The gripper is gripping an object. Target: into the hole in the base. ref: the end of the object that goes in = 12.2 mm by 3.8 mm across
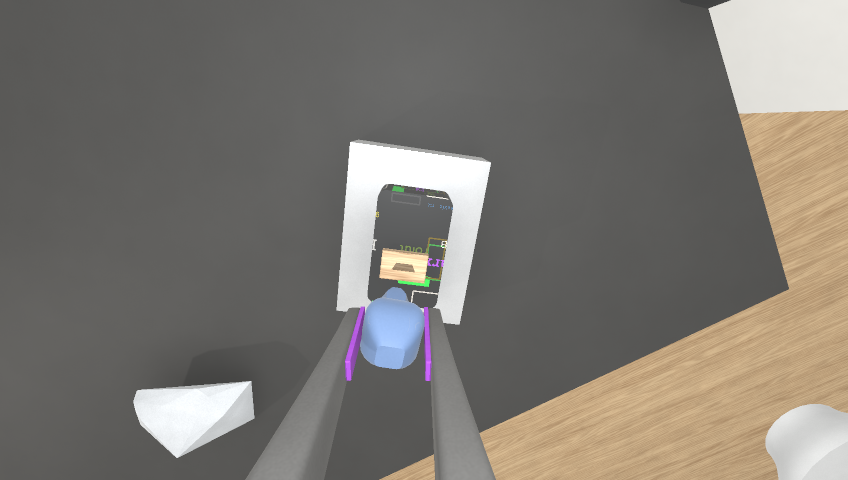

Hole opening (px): (403, 267)
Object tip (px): (396, 289)
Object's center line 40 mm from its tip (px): (390, 347)
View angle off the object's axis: 32 degrees
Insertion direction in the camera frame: [-0.02, -0.30, 0.95]
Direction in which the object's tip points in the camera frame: [-0.01, -0.41, 0.91]
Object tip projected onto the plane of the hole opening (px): (399, 266)
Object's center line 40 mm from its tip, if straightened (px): (391, 336)
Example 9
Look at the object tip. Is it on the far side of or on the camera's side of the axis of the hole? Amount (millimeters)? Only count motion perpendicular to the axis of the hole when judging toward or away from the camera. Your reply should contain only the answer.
Camera's side, 0.3 mm
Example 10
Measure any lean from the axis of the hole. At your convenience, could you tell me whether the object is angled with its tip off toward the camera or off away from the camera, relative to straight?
Toward
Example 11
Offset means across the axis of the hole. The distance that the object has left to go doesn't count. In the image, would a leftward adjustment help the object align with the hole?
No
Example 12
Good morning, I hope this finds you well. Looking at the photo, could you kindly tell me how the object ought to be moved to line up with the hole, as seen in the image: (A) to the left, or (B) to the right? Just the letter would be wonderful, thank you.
B
